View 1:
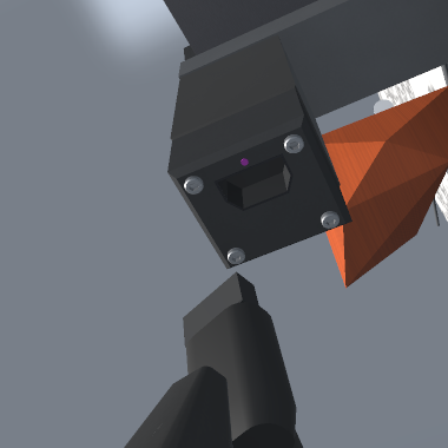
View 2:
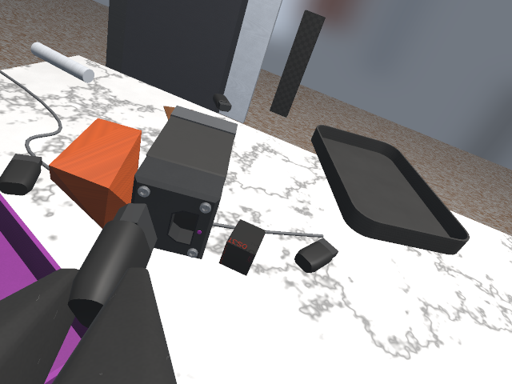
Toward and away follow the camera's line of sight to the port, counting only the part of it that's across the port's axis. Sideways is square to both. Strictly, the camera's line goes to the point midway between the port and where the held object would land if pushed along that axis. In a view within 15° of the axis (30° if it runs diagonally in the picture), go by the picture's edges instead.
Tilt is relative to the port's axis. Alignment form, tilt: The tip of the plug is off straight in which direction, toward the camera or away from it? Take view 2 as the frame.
The tip is off straight by 7° toward the camera.
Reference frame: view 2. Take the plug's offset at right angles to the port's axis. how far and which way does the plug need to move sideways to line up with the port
18 mm right
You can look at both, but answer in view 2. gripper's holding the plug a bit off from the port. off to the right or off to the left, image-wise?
to the left
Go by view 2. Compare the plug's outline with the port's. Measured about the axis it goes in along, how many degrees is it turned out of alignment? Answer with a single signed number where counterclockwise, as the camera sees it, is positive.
+18 degrees
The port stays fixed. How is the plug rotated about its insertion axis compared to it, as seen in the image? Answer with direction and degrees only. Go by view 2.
counterclockwise 18 degrees
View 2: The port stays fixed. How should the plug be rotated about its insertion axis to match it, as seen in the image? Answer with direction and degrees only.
clockwise 18 degrees
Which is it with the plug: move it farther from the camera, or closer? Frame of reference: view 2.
Move it farther from the camera, 15 mm.
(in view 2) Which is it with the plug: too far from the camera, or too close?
Too close to the camera, 15 mm.
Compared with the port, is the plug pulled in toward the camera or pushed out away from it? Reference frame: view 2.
Pulled in
